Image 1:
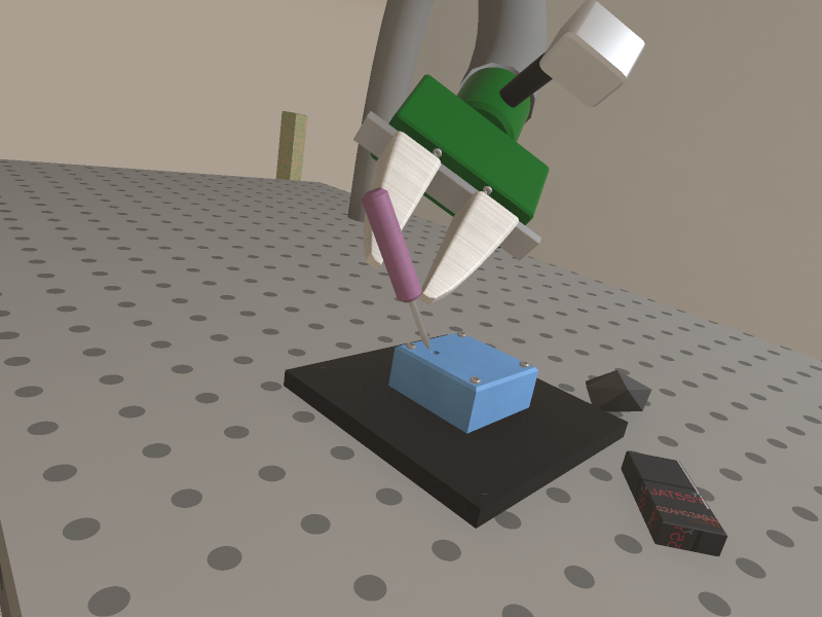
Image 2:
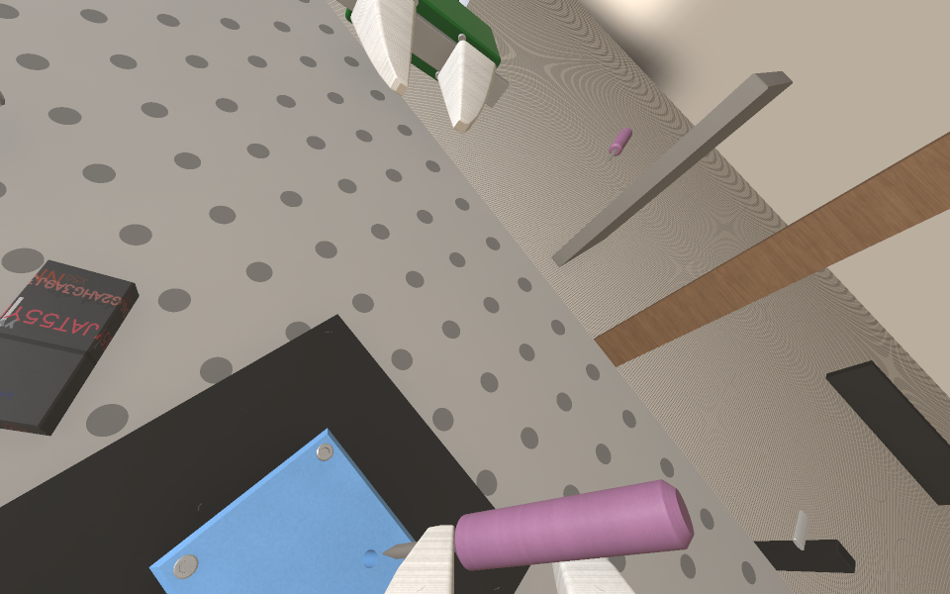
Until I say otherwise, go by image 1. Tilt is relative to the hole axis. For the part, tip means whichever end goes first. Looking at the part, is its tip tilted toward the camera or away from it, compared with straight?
away
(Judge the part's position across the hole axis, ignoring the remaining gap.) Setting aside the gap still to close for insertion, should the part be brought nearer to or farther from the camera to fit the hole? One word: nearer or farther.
farther
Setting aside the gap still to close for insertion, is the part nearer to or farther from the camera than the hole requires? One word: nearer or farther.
nearer
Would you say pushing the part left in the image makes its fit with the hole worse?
Yes
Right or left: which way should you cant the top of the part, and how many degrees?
Right, 27 degrees
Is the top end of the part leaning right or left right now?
Left
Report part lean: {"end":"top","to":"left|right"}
{"end":"top","to":"left"}
